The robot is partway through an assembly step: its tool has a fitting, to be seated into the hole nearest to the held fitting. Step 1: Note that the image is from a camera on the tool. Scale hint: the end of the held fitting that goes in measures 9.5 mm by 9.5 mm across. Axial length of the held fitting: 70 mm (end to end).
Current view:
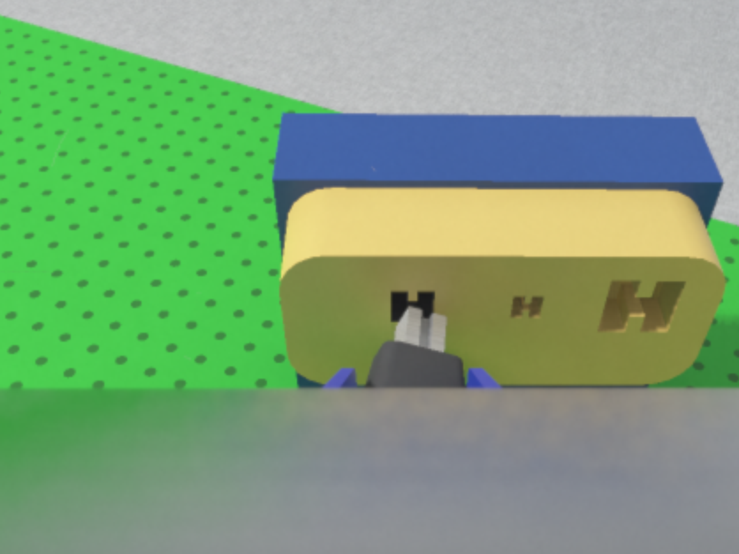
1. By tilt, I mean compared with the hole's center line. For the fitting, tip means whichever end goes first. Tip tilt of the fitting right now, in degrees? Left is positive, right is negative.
-6°
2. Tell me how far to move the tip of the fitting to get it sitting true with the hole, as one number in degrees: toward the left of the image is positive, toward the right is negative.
6°
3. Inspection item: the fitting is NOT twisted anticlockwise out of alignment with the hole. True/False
True
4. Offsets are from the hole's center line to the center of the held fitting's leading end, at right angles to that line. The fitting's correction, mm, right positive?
-2.0 mm
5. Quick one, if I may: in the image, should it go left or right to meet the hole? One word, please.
left
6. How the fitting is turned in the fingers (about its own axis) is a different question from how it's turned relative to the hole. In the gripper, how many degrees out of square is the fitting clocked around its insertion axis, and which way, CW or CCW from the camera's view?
19° CW
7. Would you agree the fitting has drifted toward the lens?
No
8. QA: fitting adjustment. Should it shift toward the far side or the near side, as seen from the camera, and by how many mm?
Near side, 3.7 mm
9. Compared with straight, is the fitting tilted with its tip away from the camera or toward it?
It's tilted with its tip toward the camera.
